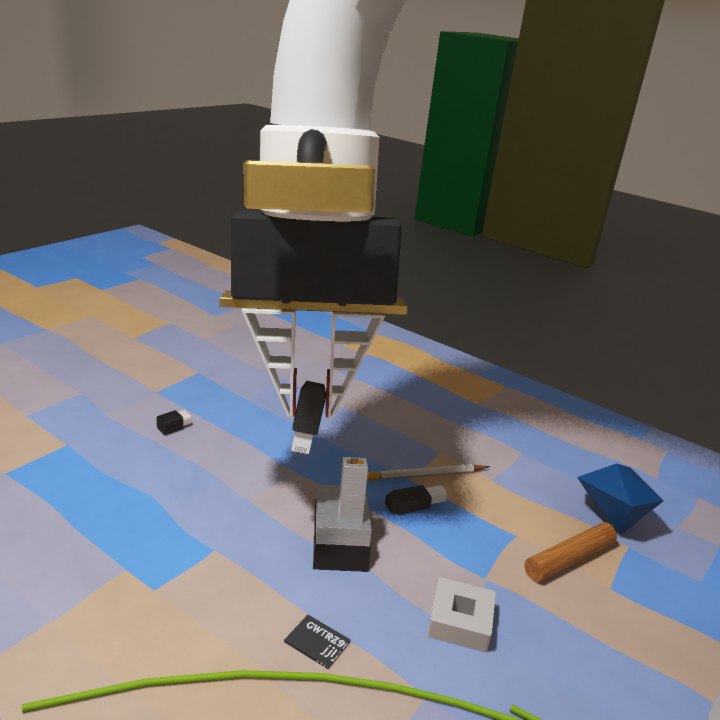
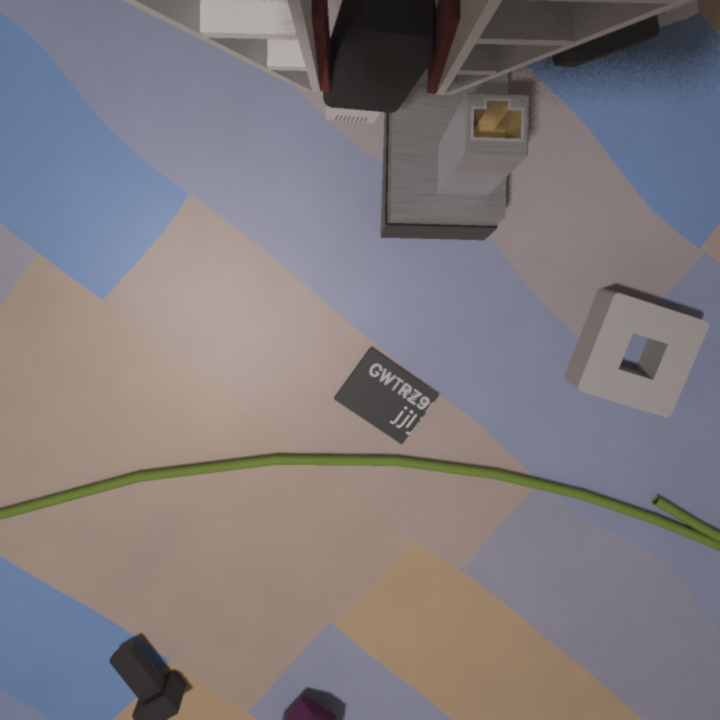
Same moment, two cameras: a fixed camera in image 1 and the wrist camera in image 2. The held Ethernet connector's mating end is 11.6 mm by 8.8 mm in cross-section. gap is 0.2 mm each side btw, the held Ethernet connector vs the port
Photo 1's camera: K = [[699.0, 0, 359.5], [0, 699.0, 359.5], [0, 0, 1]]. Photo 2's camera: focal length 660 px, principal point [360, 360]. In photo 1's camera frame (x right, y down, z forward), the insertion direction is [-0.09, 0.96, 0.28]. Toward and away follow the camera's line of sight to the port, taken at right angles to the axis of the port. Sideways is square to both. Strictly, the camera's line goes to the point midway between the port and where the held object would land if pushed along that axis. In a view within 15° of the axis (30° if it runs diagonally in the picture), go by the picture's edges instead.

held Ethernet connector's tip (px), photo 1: [300, 450]
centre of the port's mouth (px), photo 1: [355, 461]
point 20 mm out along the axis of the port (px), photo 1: [358, 434]
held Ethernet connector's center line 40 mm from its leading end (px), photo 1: [312, 394]
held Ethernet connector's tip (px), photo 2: [349, 108]
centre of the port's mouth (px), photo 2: [497, 123]
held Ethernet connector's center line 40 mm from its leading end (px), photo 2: [388, 28]
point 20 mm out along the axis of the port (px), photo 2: [520, 92]
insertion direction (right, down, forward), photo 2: [-0.05, -0.01, 1.00]
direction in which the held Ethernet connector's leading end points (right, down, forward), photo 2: [-0.19, -0.02, 0.98]
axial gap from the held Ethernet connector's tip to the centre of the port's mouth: 6 mm
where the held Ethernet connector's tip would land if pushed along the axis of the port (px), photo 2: [348, 116]
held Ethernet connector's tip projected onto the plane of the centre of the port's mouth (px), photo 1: [299, 458]
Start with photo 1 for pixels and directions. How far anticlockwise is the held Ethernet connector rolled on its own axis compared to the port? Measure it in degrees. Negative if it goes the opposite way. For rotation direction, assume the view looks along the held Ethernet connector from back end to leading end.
0
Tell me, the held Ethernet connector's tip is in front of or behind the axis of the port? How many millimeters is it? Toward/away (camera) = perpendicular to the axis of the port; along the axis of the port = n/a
in front, 1 mm
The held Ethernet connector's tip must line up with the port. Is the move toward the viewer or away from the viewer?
away
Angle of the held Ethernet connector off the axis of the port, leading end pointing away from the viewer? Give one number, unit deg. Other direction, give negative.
0
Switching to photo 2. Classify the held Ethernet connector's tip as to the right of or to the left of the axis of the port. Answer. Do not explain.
left
